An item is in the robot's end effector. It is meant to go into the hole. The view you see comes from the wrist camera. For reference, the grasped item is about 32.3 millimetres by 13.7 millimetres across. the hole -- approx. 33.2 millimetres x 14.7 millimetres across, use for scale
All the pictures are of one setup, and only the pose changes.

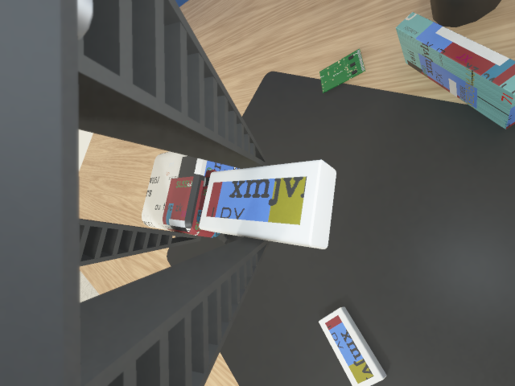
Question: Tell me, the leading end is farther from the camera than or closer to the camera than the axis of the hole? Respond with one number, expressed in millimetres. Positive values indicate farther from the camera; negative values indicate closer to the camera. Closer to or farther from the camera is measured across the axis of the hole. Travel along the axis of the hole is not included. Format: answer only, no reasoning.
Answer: -8

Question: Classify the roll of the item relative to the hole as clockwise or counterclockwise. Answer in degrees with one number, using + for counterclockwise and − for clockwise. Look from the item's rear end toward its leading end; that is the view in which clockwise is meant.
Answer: -2

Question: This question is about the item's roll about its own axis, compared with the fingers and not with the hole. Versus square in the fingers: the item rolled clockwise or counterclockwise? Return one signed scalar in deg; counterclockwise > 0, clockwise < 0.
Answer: -16

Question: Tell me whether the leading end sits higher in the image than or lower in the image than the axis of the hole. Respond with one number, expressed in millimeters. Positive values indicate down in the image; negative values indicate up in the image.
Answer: 3

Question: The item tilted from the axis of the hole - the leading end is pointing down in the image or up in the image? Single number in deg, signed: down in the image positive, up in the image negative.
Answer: 0

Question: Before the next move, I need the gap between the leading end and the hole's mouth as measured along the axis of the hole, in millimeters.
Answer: 13 mm

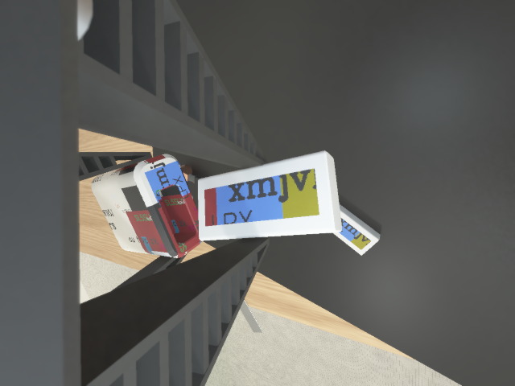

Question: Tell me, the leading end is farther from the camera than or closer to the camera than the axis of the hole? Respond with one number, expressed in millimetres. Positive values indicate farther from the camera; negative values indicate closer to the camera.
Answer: 3

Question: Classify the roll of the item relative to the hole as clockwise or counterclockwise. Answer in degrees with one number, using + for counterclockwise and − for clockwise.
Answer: -29

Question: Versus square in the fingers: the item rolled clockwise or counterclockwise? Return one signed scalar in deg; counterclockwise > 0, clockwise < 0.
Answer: -7

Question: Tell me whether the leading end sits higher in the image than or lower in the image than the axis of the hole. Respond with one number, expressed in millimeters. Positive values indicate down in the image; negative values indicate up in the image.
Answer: -2

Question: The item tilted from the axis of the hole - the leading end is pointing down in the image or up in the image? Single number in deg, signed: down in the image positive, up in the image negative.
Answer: 4

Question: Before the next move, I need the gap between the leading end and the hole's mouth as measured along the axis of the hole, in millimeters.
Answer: 21 mm

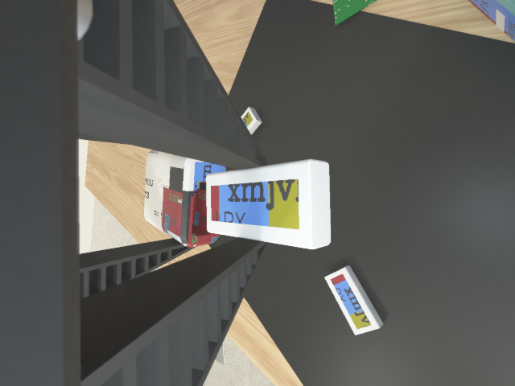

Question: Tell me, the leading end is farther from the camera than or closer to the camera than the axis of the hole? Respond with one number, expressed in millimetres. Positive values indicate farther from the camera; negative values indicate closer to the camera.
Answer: -4

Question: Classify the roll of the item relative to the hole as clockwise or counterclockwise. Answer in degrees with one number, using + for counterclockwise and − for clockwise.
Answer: -1

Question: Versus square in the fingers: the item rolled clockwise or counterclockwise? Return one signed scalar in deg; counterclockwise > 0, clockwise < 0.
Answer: 0

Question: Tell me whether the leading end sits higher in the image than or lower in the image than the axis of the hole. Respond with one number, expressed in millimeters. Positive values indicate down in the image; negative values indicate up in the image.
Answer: -6

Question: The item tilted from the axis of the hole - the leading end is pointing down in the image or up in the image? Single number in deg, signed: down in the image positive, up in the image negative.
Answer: 10

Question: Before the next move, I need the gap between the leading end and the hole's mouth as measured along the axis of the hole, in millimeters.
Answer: 15 mm

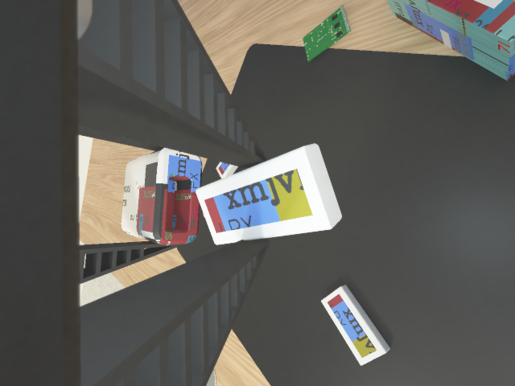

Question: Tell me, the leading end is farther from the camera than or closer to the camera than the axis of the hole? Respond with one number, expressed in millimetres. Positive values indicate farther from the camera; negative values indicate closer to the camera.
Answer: 9

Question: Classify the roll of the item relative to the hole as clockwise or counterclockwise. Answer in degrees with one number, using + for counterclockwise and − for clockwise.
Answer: 21

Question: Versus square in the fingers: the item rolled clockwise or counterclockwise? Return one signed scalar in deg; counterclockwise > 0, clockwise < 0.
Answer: 15

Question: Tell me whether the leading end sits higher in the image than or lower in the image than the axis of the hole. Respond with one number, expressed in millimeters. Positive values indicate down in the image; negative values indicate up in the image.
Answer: 5

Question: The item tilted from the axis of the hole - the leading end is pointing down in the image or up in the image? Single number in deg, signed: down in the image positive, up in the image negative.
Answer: 12

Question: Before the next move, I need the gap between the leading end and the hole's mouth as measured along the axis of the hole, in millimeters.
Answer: 24 mm

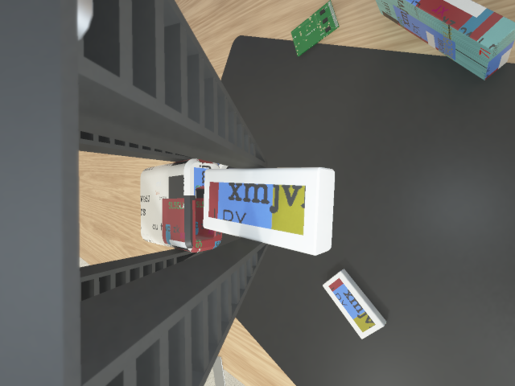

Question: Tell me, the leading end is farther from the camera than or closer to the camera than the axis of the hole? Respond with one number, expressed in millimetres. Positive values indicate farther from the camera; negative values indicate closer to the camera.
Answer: -10

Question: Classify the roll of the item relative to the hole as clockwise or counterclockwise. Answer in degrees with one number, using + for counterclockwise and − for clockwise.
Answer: 0

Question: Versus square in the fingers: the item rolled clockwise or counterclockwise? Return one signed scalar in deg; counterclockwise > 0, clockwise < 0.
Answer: 0

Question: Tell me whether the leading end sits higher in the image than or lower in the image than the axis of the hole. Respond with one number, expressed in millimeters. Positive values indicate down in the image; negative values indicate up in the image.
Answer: -9

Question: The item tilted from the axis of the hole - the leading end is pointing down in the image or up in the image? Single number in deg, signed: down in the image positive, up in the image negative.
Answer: -5

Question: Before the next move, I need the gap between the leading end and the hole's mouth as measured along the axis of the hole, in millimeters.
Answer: 20 mm

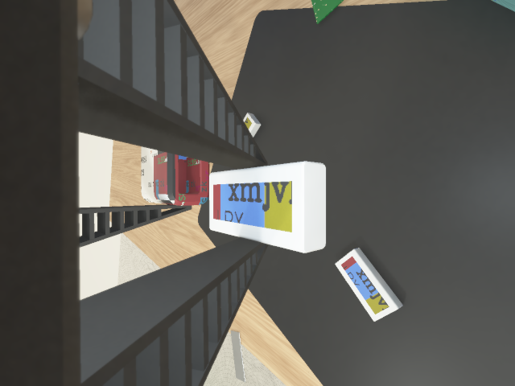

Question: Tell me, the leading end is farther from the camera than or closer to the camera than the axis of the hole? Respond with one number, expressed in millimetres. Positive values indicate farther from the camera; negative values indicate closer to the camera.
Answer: 4

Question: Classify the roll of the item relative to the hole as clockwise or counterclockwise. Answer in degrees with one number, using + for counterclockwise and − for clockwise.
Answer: 0

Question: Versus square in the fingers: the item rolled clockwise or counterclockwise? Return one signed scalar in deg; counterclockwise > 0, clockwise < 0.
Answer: 0

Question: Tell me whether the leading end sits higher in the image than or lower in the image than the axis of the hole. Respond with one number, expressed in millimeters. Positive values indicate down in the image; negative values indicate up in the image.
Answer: 21

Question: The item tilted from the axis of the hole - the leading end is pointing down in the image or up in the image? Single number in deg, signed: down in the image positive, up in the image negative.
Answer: 0

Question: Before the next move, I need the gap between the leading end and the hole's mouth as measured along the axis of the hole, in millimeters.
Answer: 28 mm

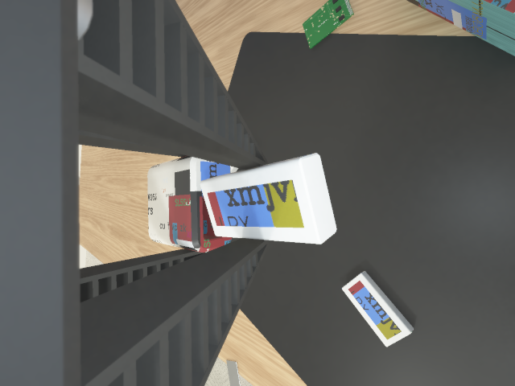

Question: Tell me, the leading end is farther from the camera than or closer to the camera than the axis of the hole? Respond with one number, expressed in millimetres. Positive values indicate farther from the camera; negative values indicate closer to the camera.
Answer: -3

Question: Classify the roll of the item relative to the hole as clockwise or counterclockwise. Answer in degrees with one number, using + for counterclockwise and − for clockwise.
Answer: 16

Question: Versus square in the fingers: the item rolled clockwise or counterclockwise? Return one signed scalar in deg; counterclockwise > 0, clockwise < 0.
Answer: 16

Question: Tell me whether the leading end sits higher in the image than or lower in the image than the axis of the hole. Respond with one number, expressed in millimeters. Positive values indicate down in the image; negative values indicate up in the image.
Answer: -3

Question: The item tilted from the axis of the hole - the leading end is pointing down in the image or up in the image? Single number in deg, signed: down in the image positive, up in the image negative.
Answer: 2

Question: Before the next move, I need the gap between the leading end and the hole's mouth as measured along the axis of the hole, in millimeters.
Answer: 7 mm

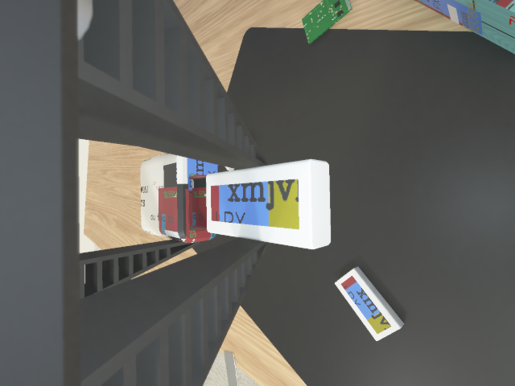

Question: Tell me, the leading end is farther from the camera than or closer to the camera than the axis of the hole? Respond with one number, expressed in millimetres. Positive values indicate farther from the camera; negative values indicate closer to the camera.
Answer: 0

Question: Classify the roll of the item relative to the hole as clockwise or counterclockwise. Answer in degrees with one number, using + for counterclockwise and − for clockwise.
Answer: 0

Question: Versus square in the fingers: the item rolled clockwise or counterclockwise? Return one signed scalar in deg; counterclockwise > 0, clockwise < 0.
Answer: 0

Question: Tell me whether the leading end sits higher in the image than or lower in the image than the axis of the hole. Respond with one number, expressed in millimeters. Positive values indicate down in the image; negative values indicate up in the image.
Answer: 0

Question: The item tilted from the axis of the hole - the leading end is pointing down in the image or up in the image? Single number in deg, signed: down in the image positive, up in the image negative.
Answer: 0

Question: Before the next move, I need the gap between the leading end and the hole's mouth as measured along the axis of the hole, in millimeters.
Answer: 17 mm
